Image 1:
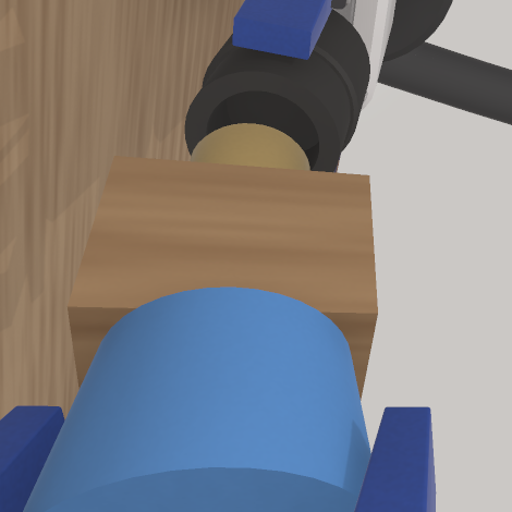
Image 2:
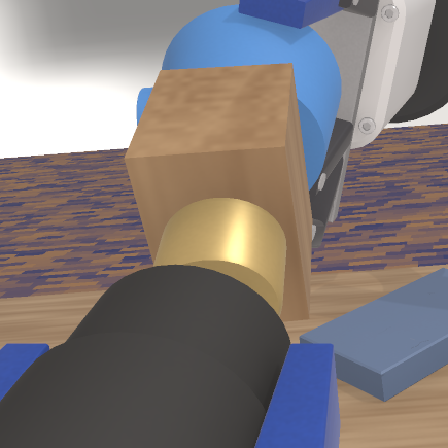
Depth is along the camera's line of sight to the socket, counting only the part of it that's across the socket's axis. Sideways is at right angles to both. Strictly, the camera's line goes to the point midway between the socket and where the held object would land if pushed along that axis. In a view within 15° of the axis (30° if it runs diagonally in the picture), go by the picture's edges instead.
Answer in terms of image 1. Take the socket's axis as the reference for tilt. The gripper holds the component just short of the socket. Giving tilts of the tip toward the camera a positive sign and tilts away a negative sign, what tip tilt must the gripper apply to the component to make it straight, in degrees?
-6°
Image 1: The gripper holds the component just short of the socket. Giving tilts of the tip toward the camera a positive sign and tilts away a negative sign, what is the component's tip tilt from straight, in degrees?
+6°
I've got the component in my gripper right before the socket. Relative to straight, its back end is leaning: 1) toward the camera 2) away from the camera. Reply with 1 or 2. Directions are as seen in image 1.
2
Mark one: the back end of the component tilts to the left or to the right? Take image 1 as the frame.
right
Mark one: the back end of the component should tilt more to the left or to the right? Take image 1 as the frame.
left
